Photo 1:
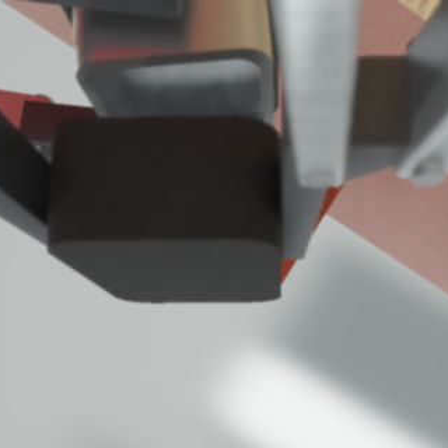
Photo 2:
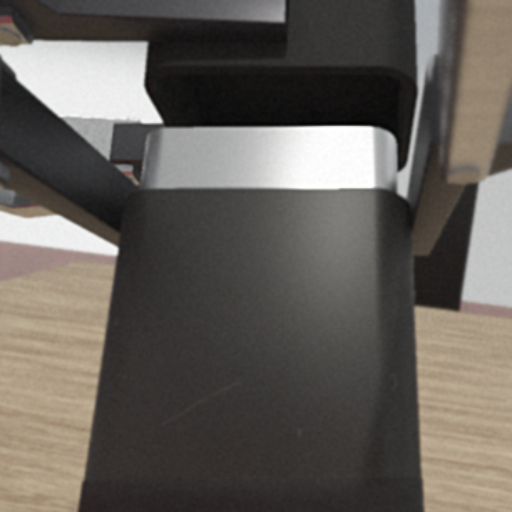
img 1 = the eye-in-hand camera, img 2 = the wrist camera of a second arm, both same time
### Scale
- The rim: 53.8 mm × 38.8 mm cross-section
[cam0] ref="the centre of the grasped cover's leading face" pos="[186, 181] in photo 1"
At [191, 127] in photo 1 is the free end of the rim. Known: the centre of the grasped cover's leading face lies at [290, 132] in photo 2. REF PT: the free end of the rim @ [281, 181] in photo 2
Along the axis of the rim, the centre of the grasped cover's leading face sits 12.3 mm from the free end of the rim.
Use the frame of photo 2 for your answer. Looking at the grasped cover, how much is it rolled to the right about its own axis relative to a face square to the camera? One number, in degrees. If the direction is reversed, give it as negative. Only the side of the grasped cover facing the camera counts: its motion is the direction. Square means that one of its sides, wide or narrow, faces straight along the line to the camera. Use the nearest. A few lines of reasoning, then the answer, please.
Across its leading end, its midline runs from [167, 131] to [412, 132]
Square to the camera, that would run from [162, 120] to [409, 142]
So it's rolled about 8° to the left
So: -8
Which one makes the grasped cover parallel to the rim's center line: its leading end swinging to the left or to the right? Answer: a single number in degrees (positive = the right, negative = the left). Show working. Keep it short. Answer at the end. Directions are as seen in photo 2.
Leading end at [290, 132]
20 mm back along its center line: [292, 62]
If it were straight, that would be at [292, 66]
The difference has a component of 0.5 px to the left
At about 4.0 px/mm, that's 0.5 / 4.0 = 0.1 mm
Its rear end leans asin(0.1 / 20) = 0° that way
So: 0
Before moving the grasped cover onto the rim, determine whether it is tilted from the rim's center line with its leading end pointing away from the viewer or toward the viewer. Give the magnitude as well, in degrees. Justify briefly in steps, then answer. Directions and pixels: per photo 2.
Leading end at [290, 132]
20 mm back along its center line: [292, 62]
If it were straight, that would be at [292, 66]
The difference has a component of 5.0 px toward the viewer
At about 3.05 px/mm, that's 5.0 / 3.05 = 1.6 mm
Its rear end leans asin(1.6 / 20) = 5° that way, so its leading end points away from the viewer
So: away, 5°
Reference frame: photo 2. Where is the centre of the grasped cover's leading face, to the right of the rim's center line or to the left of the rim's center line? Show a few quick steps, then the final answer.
Leading end at [290, 132], rim at [281, 181]
Gap along the axis ≈ 12.3 mm
Pushed straight on, it lands at [288, 175]
Its miss has a component of 6.9 px to the right
Scale that way ≈ 4.25 px/mm
Offset = 6.9 / 4.25 = 1.6 mm
So: right
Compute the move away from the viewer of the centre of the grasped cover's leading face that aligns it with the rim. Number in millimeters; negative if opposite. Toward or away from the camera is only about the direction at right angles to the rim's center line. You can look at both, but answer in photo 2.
2.8
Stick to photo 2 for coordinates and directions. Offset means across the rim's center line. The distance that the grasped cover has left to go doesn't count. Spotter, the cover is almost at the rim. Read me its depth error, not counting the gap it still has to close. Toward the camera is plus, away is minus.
+2.8 mm
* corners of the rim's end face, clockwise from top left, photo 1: [65, 63], [272, 45], [275, 169], [138, 181]
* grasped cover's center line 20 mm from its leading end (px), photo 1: [184, 264]
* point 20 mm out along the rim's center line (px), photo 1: [197, 208]
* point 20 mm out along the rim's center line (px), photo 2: [284, 113]
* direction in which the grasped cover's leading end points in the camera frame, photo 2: [0.01, 0.97, -0.24]
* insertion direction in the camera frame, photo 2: [0.01, 0.95, -0.32]
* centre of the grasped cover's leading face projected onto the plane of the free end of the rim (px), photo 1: [182, 132]
